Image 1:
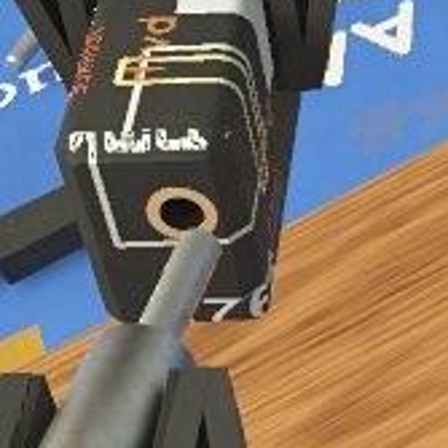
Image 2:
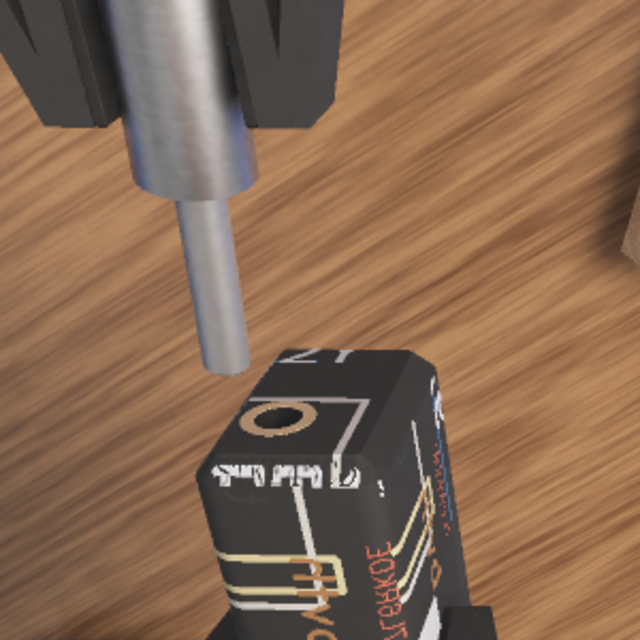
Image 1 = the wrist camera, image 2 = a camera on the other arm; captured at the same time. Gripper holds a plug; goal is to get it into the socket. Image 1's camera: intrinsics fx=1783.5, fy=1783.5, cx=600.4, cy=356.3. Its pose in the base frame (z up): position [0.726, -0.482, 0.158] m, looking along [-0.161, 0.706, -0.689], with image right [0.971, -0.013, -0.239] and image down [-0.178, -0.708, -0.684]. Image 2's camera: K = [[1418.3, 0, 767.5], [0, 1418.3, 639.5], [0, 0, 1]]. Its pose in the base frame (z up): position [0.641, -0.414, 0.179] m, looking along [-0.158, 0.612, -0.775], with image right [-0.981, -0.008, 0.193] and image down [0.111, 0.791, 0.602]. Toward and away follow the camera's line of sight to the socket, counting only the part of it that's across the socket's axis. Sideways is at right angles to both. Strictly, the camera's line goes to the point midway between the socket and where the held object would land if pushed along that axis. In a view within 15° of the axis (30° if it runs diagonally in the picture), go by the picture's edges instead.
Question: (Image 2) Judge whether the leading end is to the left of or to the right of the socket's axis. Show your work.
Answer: Leading end at (227, 367), socket at (278, 418)
Gap along the axis ≈ 5.5 mm
Pushed straight in, it lands at (241, 424)
Its miss has a component of 37.4 px to the left
Scale that way ≈ 11.67 px/mm
Offset = 37.4 / 11.67 = 3.2 mm
Answer: Left
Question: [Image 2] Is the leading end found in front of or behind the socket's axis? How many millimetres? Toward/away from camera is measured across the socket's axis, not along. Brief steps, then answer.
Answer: Image 2: leading end at (227, 367), socket at (278, 418)
Image 1: leading end at (202, 242), socket at (182, 213)
Let g be the gap along the axis, d the offset away from image 2's camera, and s the offset to the right in image 2
s ≈ -3.2 mm
In image 2 it looks 4.9 mm out along the axis: 0.9 g + 0.44 d + 0.01 s = 4.9
In image 1 it looks 2.3 mm across the axis (right is positive): 0.68 d - 0.74 s = 2.3
Solving: g = 5.5 mm, d = -0.1 mm
Answer: In front, 0.1 mm
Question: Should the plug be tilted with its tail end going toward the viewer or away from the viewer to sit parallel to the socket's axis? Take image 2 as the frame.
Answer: Away
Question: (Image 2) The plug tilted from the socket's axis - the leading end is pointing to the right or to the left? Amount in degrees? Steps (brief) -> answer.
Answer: Leading end at (227, 367)
20 mm back along its center line: (192, 148)
If it were straight, that would be at (171, 135)
The difference has a component of 17.5 px to the right
At about 13.5 px/mm, that's 17.5 / 13.5 = 1.3 mm
Its tail end leans asin(1.3 / 20) = 4° that way, so its leading end points to the left
Answer: Left, 4°
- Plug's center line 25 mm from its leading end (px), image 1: (118, 420)
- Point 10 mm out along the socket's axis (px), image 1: (166, 286)
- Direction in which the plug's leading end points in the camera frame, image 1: [0.11, -0.64, 0.76]
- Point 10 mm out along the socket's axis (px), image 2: (255, 314)
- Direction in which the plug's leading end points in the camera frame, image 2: [-0.12, 0.72, 0.68]
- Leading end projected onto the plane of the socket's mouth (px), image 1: (210, 203)
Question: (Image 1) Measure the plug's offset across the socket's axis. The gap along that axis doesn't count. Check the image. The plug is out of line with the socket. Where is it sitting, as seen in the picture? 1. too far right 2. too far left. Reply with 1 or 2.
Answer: 1
